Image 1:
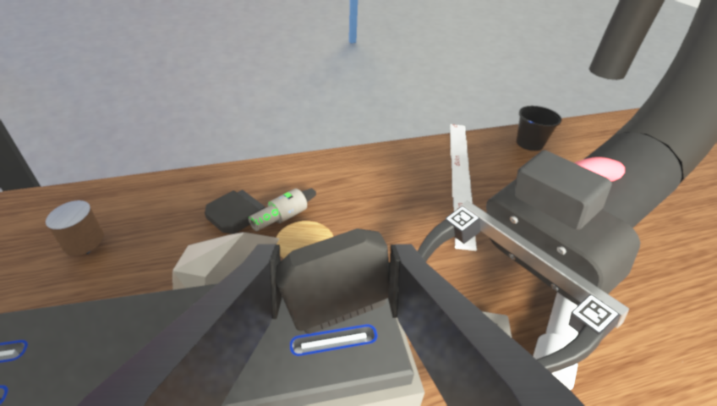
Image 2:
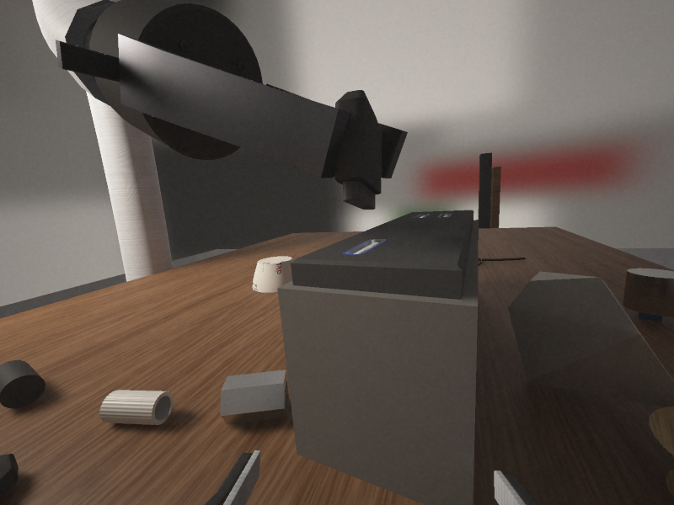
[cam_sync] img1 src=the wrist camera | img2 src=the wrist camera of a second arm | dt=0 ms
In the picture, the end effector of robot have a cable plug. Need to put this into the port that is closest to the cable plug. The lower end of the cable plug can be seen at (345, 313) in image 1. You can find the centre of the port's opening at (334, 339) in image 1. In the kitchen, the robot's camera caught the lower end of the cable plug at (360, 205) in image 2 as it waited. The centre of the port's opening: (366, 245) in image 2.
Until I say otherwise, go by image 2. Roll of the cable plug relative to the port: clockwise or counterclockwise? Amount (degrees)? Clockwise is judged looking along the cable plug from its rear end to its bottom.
8° counterclockwise
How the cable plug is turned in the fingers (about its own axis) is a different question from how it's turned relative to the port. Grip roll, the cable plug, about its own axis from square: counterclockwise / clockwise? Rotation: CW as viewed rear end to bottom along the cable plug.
counterclockwise
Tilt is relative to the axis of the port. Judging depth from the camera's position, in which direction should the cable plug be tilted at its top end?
Toward the camera's position
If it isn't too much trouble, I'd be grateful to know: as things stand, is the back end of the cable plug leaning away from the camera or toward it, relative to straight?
Away
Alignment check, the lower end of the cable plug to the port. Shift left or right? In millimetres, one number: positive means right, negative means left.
+1.5
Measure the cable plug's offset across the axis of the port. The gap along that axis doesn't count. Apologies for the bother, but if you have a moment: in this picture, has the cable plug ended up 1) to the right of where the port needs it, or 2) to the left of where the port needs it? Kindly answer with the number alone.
2
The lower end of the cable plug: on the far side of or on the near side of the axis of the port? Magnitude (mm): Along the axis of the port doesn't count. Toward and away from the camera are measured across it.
4.2 mm to the near side
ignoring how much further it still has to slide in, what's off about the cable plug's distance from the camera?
it's too close
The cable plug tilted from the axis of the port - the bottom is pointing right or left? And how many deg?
4° left
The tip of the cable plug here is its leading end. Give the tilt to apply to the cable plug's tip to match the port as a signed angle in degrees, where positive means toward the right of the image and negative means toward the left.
+4°
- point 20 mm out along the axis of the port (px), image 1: (334, 312)
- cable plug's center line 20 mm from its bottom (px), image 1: (337, 283)
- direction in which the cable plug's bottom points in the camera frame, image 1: [0.12, 0.73, 0.67]
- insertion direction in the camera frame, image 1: [-0.04, 0.75, 0.66]
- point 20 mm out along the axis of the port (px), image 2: (364, 200)
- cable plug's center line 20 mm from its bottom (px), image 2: (361, 156)
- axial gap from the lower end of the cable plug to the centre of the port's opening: 18.0 mm
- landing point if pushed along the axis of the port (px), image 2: (363, 247)
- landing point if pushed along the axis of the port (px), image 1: (344, 337)
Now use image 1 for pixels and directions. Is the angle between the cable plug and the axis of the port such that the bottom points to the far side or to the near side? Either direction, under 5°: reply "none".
none
